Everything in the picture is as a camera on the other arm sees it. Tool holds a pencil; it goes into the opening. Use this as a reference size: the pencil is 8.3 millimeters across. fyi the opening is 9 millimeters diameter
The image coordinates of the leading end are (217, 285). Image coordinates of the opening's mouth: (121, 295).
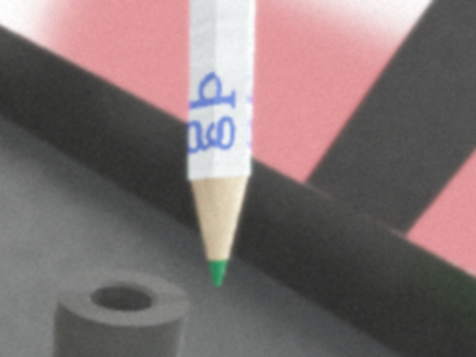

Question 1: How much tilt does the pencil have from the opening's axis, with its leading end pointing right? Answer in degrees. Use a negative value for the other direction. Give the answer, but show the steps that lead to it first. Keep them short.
Leading end at (217, 285)
30 mm back along its center line: (220, 59)
If it were straight, that would be at (266, 55)
The difference has a component of 41.5 px left
At about 8.49 px/mm, that's 41.5 / 8.49 = 4.9 mm
Its tail end leans asin(4.9 / 30) = 9° that way, so its leading end points right
Final answer: +9
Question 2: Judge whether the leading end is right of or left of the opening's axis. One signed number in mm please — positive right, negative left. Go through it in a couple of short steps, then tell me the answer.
Leading end at (217, 285), opening at (121, 295)
Gap along the axis ≈ 1.7 mm
Pushed straight in, it lands at (214, 296)
Its miss has a component of 91.8 px right
Scale that way ≈ 7.27 px/mm
Offset = 91.8 / 7.27 = 12.6 mm
Final answer: +12.6
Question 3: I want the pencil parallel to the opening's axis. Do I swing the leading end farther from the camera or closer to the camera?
Farther
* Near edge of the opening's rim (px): (117, 308)
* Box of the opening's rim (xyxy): [89, 282, 153, 309]
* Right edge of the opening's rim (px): (153, 299)
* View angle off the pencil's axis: 82°
